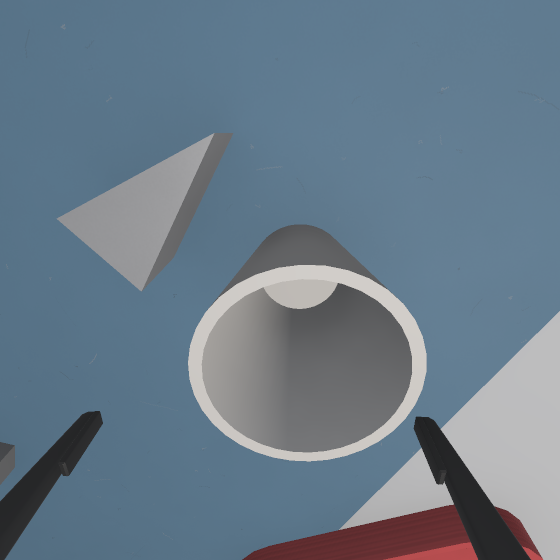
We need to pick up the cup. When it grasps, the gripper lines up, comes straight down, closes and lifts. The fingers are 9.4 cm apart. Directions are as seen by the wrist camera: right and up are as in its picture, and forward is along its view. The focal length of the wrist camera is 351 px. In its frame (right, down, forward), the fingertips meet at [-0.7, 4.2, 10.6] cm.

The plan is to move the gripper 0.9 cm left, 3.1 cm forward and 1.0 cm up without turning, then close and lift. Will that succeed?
No.

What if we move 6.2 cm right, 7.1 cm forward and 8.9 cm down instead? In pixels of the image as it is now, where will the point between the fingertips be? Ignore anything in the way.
[390, 541]

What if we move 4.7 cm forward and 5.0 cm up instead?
[263, 261]

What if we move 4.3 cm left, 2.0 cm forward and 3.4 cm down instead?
[141, 492]

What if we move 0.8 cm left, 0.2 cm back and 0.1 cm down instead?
[229, 424]

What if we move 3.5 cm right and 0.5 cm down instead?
[372, 434]

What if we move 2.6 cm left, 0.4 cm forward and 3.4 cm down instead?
[173, 521]

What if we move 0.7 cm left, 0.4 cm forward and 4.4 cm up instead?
[234, 272]

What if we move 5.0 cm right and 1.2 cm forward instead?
[405, 404]
